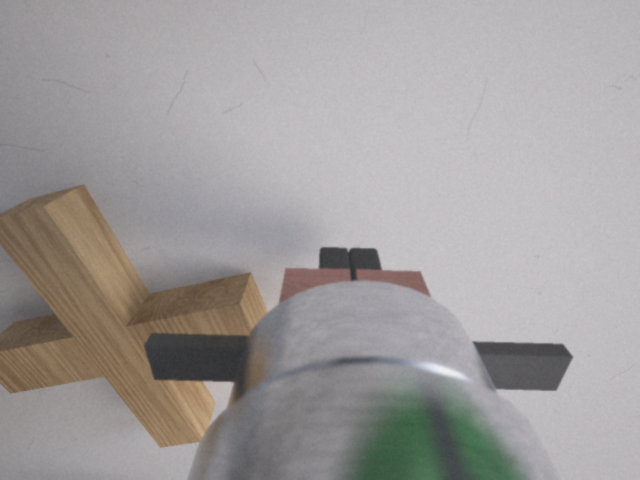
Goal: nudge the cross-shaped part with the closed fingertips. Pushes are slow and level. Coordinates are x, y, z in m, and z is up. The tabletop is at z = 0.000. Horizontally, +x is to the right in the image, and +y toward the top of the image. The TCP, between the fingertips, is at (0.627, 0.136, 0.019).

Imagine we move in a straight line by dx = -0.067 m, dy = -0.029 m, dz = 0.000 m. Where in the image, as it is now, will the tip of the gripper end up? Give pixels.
(196, 322)

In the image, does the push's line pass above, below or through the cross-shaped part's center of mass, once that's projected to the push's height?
Through it

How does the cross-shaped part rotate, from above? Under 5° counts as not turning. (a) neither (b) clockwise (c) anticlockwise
a

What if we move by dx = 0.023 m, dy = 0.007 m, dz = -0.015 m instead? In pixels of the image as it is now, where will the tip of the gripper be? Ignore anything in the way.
(398, 240)
